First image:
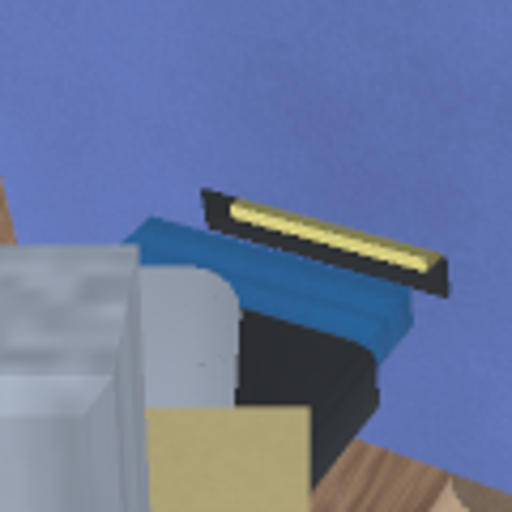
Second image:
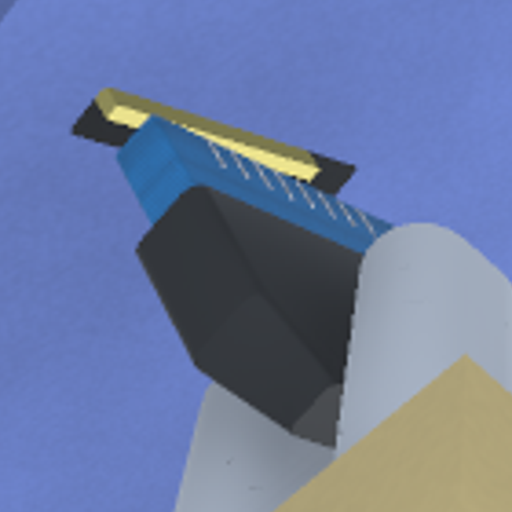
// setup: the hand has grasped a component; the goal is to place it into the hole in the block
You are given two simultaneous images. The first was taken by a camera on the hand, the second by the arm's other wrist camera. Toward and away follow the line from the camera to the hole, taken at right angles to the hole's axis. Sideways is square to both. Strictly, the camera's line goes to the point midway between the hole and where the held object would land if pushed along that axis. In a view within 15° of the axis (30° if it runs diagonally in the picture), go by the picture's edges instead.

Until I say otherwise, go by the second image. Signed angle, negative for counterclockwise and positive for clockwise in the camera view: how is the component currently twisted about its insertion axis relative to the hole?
3.7°
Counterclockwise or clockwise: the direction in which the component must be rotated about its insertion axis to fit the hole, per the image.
counterclockwise
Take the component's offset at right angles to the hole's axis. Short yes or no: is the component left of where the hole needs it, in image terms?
No
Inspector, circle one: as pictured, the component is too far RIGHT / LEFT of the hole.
Right
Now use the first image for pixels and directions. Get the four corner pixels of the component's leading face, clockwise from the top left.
[149, 213], [412, 286], [414, 328], [155, 253]
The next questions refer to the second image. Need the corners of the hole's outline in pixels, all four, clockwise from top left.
[104, 85], [359, 167], [324, 208], [66, 133]
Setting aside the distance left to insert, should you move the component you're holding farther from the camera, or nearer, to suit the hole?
Nearer
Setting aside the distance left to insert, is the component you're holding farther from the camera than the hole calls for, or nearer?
Farther
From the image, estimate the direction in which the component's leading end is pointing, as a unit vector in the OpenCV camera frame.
[-0.46, -0.61, 0.65]
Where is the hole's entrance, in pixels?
[223, 151]
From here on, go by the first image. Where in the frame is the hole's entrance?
[319, 241]
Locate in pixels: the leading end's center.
[277, 268]
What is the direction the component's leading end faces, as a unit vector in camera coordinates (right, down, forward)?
[0.50, -0.52, 0.69]
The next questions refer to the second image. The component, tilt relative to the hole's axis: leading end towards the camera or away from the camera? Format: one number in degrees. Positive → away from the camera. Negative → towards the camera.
5.7
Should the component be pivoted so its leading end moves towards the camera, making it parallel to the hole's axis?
Yes
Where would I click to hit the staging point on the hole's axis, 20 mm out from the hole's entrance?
[330, 322]
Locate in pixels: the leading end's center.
[264, 194]
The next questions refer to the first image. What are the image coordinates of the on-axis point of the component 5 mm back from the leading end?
[250, 297]
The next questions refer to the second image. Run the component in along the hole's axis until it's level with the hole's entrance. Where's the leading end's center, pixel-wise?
[237, 150]
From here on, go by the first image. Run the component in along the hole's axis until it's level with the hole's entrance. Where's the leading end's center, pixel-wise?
[309, 242]
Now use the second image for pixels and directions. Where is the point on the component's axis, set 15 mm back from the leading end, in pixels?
[338, 316]
